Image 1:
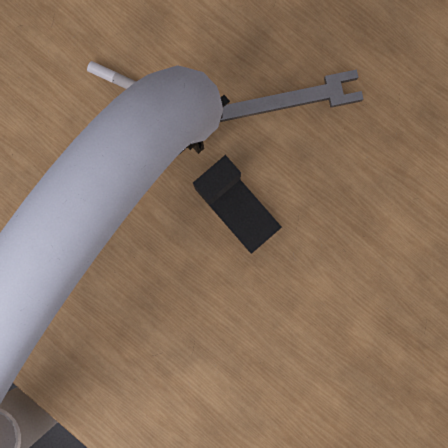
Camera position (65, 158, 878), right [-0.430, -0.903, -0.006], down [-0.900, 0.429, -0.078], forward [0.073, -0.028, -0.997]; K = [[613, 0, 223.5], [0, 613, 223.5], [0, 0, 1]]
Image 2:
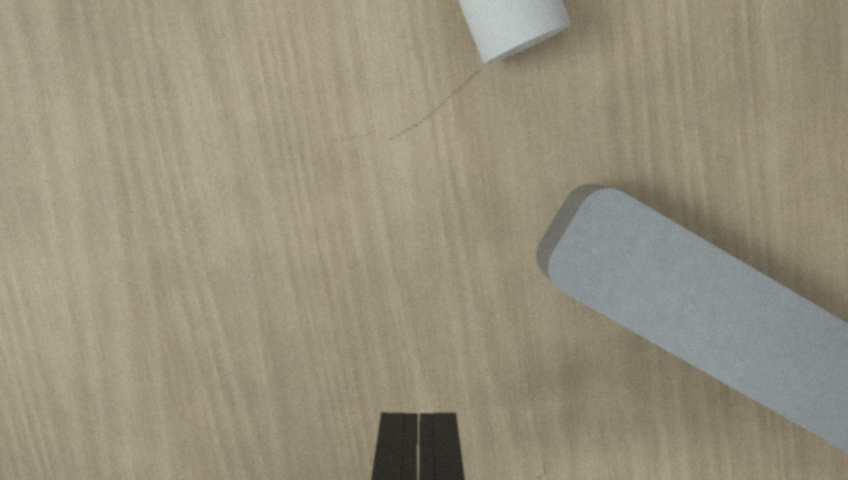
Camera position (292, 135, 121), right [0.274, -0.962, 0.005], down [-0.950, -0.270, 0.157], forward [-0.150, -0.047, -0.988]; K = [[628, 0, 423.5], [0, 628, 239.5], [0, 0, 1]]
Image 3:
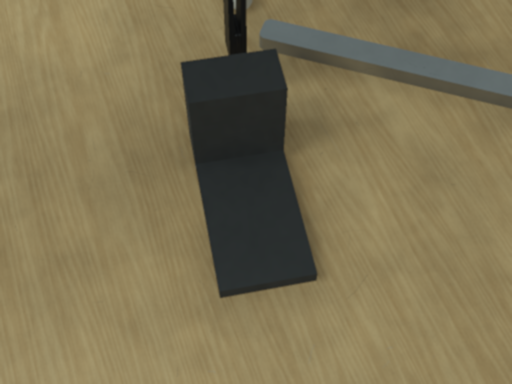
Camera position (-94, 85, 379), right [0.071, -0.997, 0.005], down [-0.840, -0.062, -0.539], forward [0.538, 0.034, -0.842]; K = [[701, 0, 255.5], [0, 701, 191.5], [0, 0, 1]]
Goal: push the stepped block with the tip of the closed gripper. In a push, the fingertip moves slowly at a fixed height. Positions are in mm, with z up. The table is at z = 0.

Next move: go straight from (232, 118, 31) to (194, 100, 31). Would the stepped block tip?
No.
